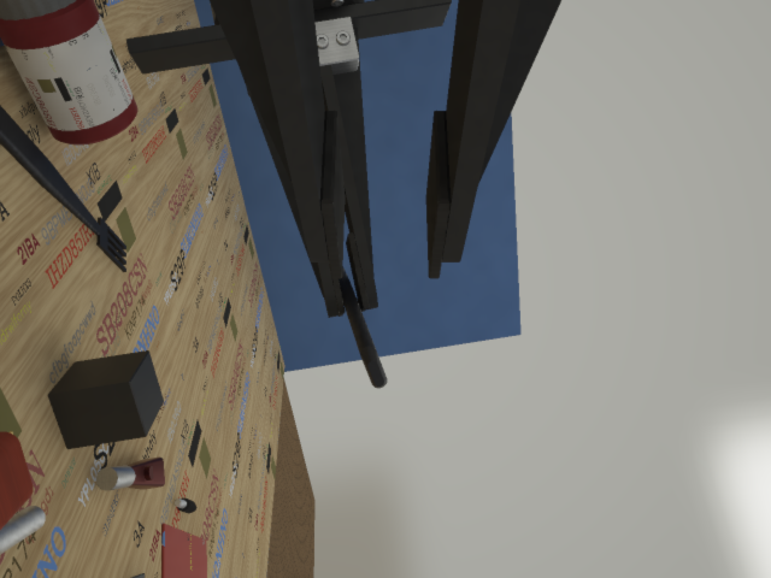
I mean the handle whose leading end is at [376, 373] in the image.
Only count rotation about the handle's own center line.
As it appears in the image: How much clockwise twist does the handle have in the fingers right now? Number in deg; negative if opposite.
-10
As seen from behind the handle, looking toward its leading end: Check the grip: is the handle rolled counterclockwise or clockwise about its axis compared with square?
Clockwise
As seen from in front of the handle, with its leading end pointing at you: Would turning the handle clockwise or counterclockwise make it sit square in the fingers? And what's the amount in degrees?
10° clockwise
